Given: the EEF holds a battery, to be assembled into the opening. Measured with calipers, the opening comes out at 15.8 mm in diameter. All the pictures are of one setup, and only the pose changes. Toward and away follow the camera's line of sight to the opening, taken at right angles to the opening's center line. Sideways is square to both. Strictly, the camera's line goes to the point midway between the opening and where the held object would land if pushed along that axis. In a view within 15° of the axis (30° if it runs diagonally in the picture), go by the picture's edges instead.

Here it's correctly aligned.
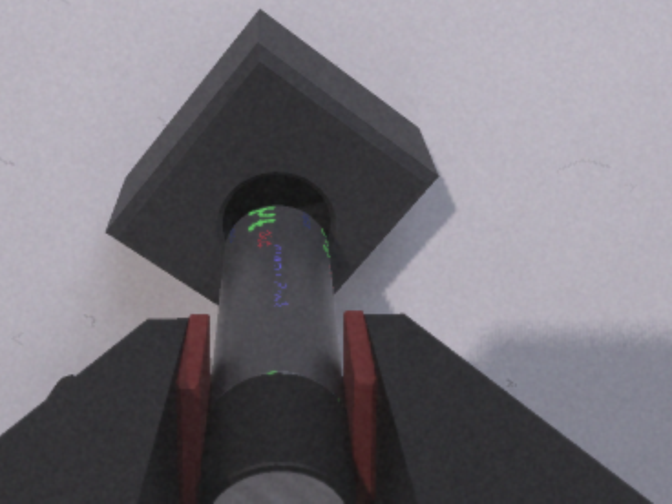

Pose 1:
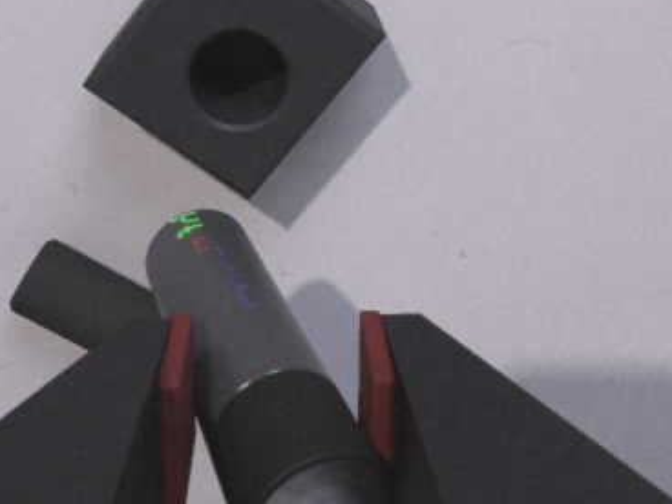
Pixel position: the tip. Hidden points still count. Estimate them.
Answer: (197, 255)
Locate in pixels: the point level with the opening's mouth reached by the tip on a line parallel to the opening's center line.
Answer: (211, 173)
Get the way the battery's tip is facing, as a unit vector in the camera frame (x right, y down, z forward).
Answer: [-0.35, -0.29, 0.89]
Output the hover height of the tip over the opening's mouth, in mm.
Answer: 28 mm

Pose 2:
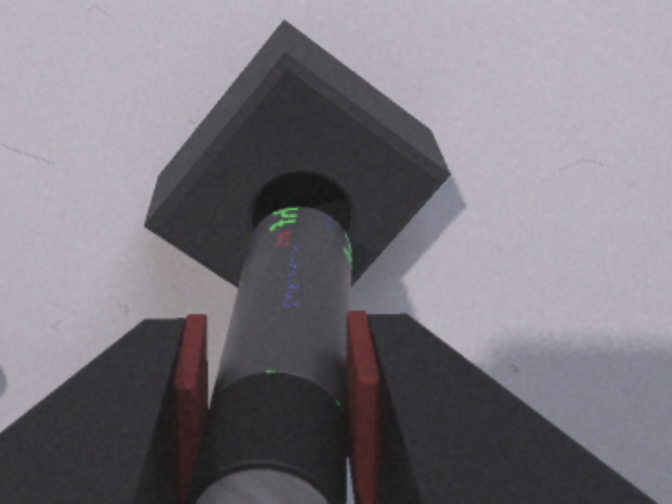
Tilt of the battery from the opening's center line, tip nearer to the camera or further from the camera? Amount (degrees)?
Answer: Further, 1 degree
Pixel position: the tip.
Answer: (299, 252)
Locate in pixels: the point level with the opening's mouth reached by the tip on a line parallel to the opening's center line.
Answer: (297, 196)
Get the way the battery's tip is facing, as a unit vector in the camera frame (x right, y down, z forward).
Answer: [0.03, -0.29, 0.96]
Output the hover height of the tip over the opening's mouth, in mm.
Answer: 18 mm

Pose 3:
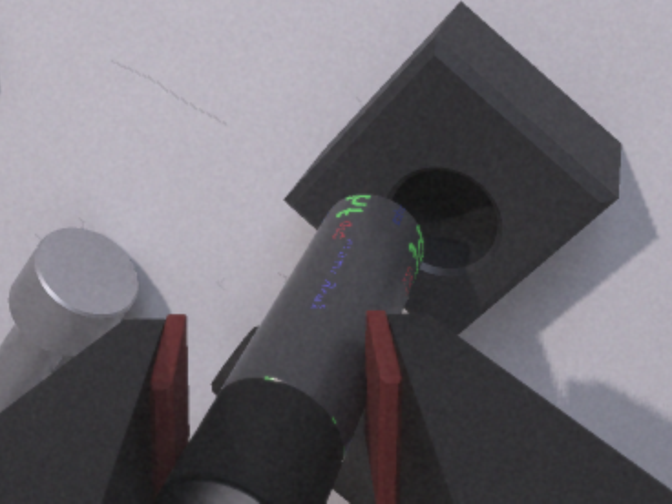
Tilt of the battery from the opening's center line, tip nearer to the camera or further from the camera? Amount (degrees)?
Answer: Nearer, 3 degrees
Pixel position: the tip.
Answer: (373, 239)
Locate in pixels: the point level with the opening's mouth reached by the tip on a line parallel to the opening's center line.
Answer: (391, 206)
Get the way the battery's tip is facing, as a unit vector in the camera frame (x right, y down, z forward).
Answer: [0.30, -0.37, 0.88]
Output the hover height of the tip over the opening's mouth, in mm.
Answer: 10 mm

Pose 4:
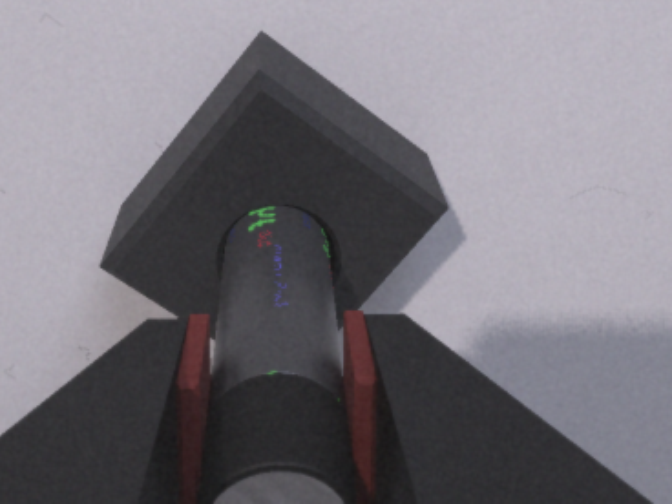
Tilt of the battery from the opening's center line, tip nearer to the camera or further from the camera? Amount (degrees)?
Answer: 0 degrees
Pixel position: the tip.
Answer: (276, 251)
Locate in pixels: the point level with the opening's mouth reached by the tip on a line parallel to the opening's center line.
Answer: (276, 250)
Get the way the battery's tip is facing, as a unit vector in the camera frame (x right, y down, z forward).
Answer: [-0.06, -0.30, 0.95]
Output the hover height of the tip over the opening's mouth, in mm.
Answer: 0 mm

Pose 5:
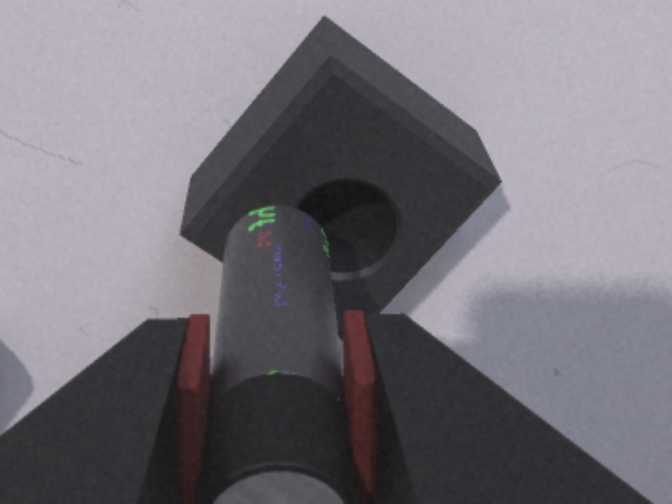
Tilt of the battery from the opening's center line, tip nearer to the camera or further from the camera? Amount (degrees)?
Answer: Further, 2 degrees
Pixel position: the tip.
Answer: (276, 251)
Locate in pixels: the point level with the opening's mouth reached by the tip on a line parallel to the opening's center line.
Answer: (276, 213)
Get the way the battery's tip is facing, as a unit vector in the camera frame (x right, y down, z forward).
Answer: [-0.06, -0.30, 0.95]
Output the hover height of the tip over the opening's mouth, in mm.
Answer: 11 mm
